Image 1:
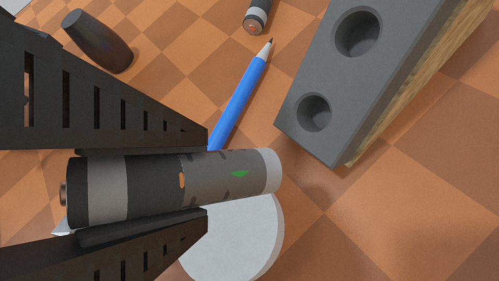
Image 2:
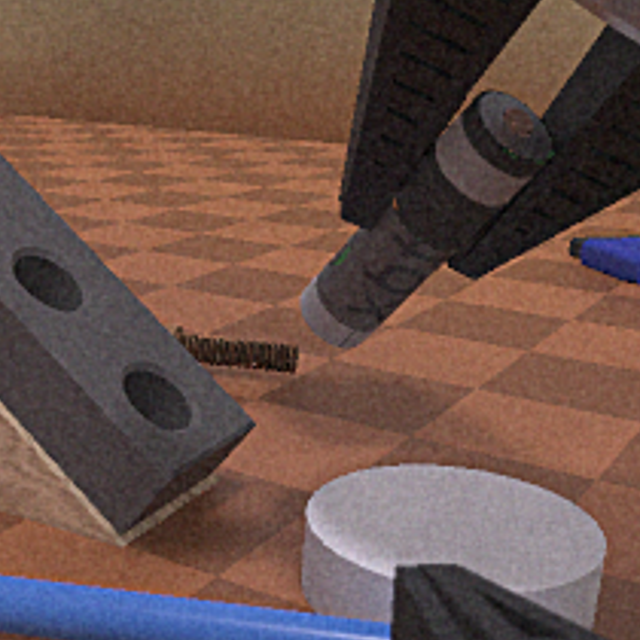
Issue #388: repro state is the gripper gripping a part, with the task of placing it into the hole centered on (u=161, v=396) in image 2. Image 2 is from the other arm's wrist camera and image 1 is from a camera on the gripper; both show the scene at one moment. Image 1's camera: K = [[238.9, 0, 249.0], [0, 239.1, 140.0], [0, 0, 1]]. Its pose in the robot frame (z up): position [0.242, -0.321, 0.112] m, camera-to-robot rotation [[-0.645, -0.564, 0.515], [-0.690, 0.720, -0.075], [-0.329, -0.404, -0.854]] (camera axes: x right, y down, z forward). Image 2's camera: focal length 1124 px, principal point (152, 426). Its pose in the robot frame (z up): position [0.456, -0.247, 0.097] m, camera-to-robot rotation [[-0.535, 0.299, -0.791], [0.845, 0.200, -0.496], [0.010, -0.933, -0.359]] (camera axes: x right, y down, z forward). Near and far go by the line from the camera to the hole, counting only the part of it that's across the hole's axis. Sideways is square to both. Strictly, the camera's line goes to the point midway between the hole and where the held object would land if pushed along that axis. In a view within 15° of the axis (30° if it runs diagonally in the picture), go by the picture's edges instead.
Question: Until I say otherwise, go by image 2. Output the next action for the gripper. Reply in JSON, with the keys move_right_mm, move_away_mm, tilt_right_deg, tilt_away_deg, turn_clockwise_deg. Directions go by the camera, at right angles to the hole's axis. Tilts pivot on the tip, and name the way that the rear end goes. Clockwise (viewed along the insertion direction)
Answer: {"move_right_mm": -14.7, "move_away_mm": -8.0, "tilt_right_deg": -1, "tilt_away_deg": 15, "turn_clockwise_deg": 0}
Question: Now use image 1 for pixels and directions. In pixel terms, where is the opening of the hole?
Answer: (311, 114)
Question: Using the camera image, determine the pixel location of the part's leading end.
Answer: (268, 170)
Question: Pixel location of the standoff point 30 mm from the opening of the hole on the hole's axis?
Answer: (265, 117)
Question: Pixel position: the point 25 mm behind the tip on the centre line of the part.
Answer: (190, 179)
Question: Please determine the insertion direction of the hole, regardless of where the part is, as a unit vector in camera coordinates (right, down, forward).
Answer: [0.68, -0.11, 0.73]
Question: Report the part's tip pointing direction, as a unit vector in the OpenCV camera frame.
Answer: [0.84, -0.02, 0.55]
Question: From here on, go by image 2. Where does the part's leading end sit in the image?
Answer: (333, 316)
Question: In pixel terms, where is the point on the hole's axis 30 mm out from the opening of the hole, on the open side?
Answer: (249, 287)
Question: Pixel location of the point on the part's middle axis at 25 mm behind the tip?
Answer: (414, 230)
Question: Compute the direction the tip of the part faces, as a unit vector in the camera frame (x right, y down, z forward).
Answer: [-0.41, 0.48, 0.77]
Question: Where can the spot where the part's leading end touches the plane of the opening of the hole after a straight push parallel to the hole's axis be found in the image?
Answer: (233, 427)
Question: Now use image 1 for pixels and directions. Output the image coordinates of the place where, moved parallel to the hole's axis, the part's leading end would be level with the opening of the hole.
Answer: (316, 154)
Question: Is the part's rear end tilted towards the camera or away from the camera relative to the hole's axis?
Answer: away
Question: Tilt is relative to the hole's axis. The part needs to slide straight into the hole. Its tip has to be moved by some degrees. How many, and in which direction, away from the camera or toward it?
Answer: 13 degrees, away from the camera.
